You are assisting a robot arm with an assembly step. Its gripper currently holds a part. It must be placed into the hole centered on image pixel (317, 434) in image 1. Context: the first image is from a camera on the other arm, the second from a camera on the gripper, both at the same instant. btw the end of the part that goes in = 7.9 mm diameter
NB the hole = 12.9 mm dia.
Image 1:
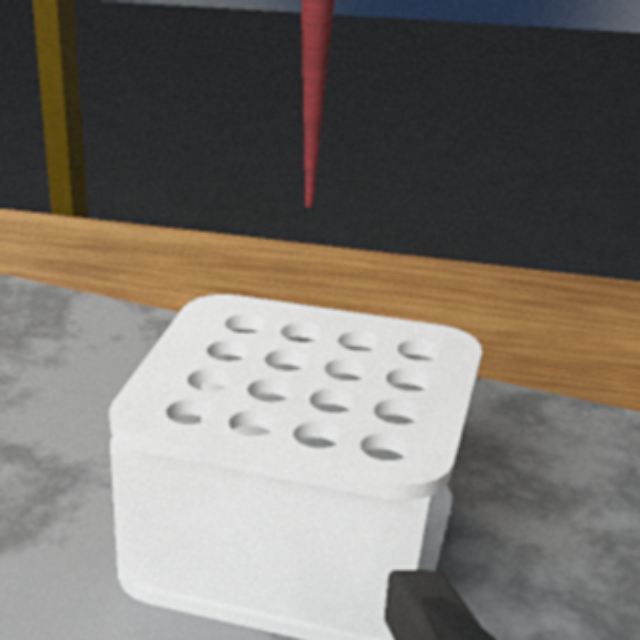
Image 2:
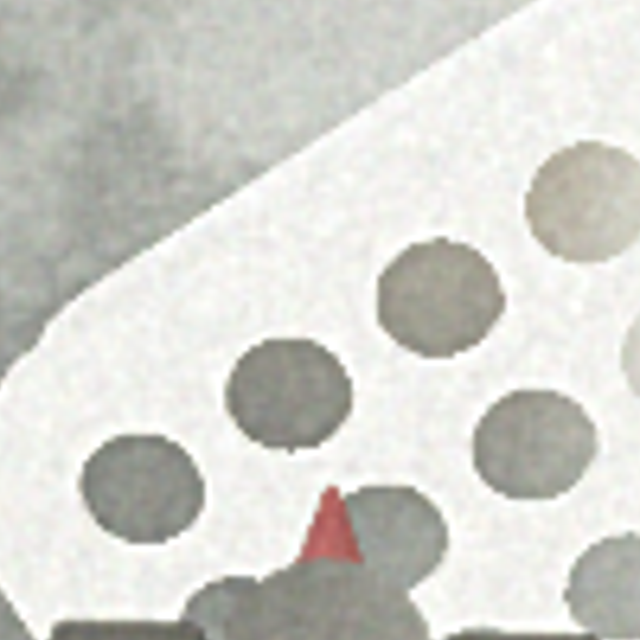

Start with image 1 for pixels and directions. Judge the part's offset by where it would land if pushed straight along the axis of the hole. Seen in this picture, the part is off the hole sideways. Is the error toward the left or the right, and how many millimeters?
Toward the left, 6.4 mm

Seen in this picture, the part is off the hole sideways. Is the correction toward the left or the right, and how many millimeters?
Toward the right, 6.4 mm

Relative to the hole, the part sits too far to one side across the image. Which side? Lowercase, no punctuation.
left

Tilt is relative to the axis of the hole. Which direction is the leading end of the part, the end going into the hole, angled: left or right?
right
